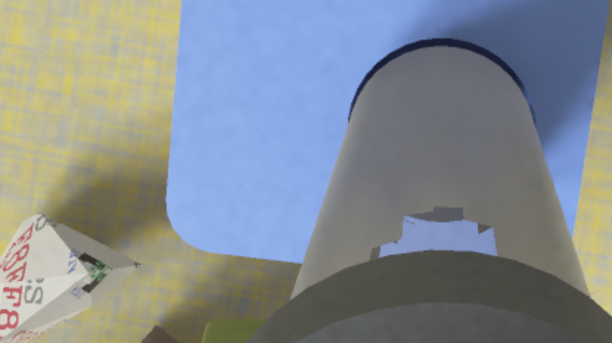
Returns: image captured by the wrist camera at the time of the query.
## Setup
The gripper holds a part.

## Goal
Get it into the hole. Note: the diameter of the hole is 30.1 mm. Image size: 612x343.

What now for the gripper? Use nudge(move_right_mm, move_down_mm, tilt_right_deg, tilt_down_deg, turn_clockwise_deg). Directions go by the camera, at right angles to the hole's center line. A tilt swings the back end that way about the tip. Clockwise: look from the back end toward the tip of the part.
nudge(0.0, 0.0, 0, 1, 0)
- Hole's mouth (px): (442, 131)
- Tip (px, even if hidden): (441, 137)
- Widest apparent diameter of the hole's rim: 188 px
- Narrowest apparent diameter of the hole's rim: 183 px
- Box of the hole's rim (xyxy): [347, 38, 535, 222]
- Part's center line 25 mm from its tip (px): (441, 173)
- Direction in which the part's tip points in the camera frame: [-0.05, -0.26, 0.96]
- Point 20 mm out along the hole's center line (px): (441, 160)
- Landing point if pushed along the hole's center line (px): (441, 131)
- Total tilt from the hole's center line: 0.6°
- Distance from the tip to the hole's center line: 0 mm
